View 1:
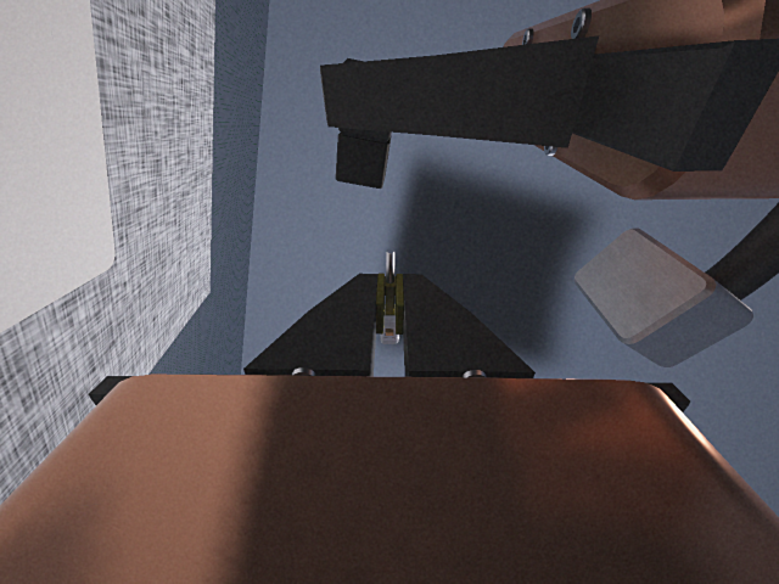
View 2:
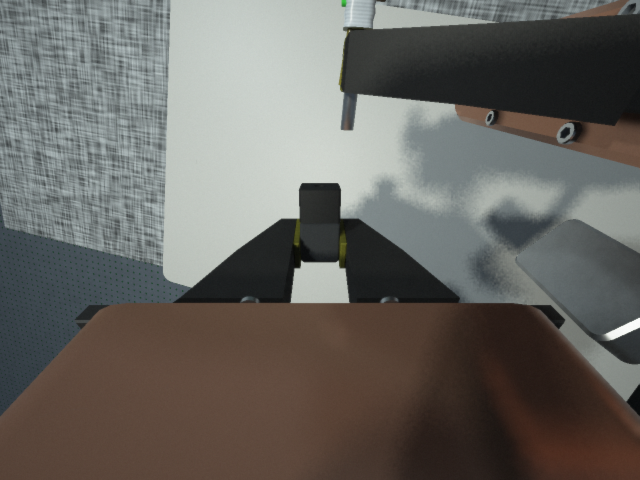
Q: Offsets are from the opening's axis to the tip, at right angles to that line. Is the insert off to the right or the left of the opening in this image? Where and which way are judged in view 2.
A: The right

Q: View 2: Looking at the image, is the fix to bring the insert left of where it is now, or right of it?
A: The fix is to bring it left.

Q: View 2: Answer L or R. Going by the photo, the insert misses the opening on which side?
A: R

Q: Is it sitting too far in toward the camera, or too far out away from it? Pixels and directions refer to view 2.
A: Too far in toward the camera

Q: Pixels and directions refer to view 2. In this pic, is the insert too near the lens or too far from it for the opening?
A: Too near

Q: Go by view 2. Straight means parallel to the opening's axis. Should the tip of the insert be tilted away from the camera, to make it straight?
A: No

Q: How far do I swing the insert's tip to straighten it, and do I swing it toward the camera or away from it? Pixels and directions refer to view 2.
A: 9°, toward the camera

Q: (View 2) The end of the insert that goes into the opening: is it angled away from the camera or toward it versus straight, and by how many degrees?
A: Away from the camera, 9°

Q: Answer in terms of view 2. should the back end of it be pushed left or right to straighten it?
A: left

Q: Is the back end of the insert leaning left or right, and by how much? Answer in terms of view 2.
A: Right, 4°
